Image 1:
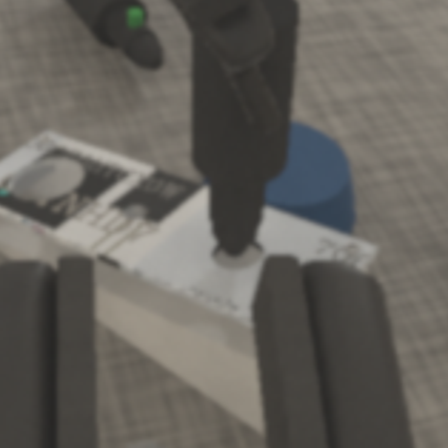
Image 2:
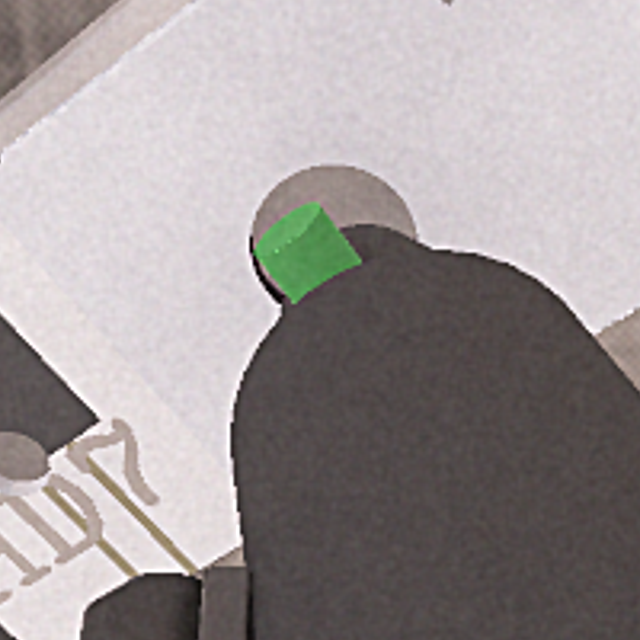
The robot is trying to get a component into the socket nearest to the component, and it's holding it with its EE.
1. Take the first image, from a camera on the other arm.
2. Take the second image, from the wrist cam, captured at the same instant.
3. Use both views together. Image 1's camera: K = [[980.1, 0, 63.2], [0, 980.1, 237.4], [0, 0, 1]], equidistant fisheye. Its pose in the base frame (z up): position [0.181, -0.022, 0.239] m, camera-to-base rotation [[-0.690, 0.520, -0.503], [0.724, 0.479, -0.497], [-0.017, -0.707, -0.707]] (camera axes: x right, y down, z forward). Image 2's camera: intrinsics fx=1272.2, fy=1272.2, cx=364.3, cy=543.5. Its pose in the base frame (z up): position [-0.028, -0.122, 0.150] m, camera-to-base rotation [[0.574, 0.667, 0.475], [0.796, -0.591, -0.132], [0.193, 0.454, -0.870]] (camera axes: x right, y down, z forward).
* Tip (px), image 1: [233, 250]
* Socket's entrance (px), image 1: [237, 252]
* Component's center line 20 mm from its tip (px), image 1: [237, 197]
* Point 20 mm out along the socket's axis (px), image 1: [232, 196]
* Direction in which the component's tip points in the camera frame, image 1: [0.07, 0.73, 0.68]
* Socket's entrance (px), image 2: [333, 247]
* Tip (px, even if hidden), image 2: [351, 273]
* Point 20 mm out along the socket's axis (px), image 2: [330, 346]
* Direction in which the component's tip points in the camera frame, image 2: [-0.15, -0.50, 0.85]
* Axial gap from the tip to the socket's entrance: 2.5 mm
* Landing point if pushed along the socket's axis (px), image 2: [351, 263]
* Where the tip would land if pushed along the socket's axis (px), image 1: [234, 257]
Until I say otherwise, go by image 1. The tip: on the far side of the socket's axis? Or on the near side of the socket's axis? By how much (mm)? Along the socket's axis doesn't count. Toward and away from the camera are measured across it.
Near side, 1.9 mm
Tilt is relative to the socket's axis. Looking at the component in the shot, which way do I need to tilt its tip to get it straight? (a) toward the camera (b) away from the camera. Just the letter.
a
